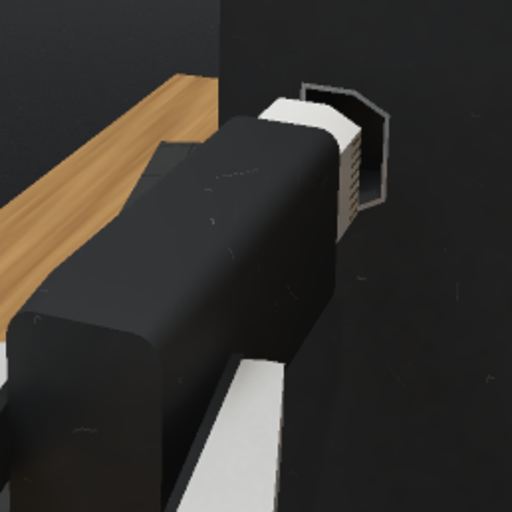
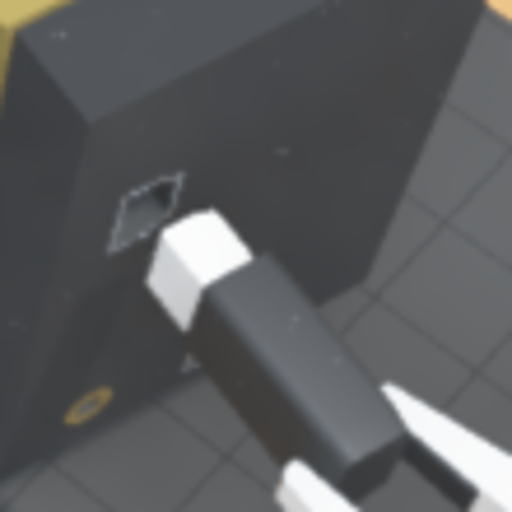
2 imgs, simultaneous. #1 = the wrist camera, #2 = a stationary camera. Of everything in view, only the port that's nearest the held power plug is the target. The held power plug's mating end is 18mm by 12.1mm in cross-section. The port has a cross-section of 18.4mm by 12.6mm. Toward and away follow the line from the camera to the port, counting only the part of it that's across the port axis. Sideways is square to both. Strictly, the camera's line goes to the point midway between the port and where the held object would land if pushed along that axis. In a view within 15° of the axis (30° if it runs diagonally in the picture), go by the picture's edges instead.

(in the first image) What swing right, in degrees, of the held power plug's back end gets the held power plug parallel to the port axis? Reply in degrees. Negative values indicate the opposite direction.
0
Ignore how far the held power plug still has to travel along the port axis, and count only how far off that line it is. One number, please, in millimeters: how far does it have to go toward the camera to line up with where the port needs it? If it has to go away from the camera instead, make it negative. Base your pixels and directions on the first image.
-2.3 mm
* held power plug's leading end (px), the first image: (318, 163)
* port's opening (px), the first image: (343, 151)
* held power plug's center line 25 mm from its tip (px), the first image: (238, 257)
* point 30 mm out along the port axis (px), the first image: (257, 256)
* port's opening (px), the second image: (146, 210)
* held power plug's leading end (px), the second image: (181, 243)
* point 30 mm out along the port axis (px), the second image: (244, 332)
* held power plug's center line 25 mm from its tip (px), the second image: (264, 346)
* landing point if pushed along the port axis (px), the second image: (148, 202)
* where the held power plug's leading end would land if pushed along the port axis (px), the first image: (343, 134)
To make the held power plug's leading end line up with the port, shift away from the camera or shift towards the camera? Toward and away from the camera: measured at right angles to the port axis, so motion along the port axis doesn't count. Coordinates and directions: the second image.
away
